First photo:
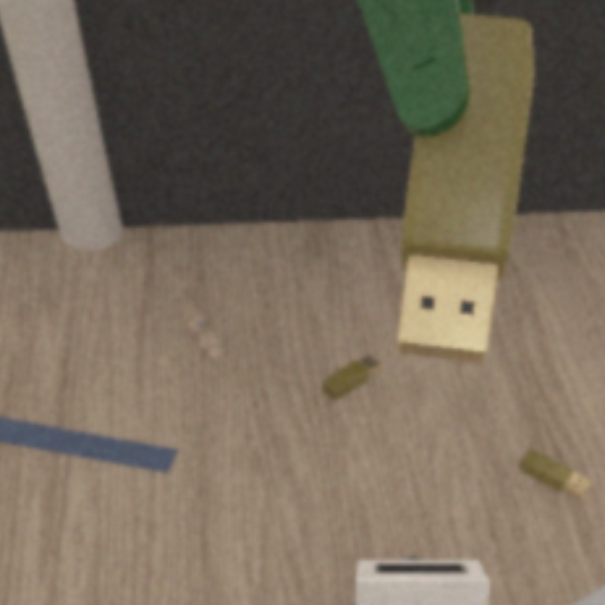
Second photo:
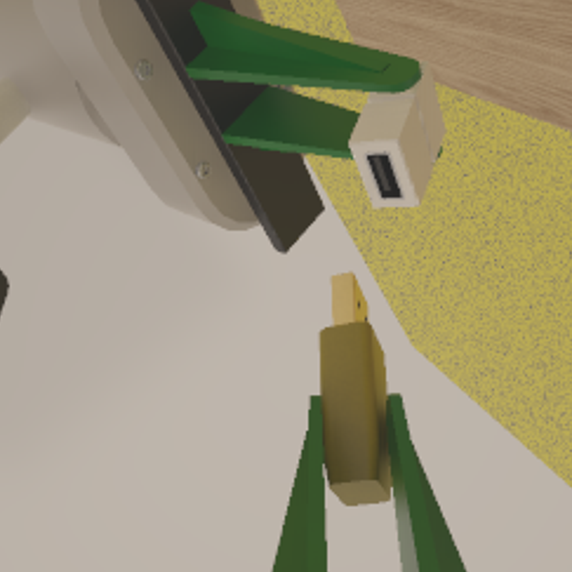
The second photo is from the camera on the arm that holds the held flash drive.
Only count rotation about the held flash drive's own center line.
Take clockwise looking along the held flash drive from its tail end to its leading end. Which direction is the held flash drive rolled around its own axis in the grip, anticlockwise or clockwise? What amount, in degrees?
Anticlockwise, 17.2 deg
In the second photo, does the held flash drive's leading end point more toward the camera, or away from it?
Away
